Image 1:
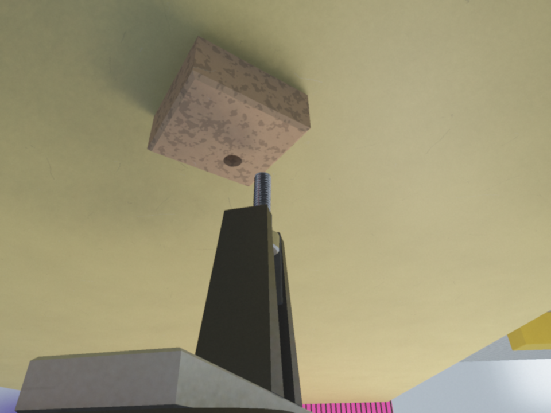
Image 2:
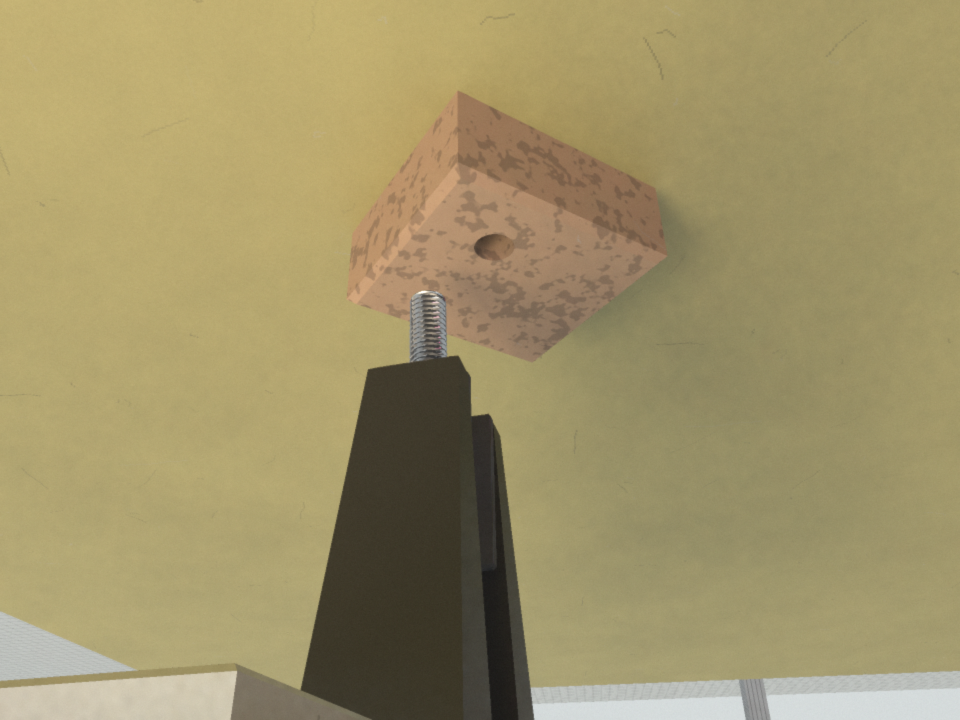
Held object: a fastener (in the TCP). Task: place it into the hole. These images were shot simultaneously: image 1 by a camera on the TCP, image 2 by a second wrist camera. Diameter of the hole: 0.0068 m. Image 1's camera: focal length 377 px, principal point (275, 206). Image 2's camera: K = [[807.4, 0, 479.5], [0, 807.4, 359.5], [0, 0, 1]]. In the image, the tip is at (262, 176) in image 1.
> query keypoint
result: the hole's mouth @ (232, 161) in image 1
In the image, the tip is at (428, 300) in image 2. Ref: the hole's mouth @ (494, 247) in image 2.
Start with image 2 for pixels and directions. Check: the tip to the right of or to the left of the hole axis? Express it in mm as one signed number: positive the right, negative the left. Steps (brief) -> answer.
Tip at (428, 300), hole at (494, 247)
Gap along the axis ≈ 8.8 mm
Pushed straight in, it lands at (429, 258)
Its miss has a component of 65.3 px to the left
Scale that way ≈ 5.96 px/mm
Offset = 65.3 / 5.96 = 11.0 mm
Answer: -11.0
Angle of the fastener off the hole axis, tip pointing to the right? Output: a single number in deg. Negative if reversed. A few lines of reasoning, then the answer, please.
Tip at (428, 300)
10 mm back along its center line: (428, 351)
If it were straight, that would be at (426, 351)
The difference has a component of 1.4 px to the right
At about 6.39 px/mm, that's 1.4 / 6.39 = 0.2 mm
Its back end leans asin(0.2 / 10) = 1° that way, so its tip points to the left
Answer: -1
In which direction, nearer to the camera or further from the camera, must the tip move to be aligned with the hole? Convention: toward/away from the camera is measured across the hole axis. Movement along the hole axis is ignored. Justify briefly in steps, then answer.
Image 2: tip at (428, 300), hole at (494, 247)
Image 1: tip at (262, 176), hole at (232, 161)
Let g be the gap along the axis, d the offset away from image 2's camera, and s the offset to the right in image 2
s ≈ -11.0 mm
In image 2 it looks 8.1 mm out along the axis: 0.76 g + 0.64 d + 0.03 s = 8.1
In image 1 it looks 4.6 mm out along the axis: 0.78 g - 0.63 d + 0.05 s = 4.6
Solving: g = 8.8 mm, d = 2.7 mm
Answer: Nearer
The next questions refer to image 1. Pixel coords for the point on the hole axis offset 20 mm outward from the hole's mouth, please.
(230, 207)
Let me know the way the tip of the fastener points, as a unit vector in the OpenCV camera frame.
[0.01, -0.85, 0.53]
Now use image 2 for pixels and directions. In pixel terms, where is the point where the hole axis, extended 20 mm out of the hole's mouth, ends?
(497, 348)
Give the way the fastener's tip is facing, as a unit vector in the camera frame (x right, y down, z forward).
[-0.04, -0.84, 0.54]
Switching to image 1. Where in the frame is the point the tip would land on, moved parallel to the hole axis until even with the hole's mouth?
(262, 156)
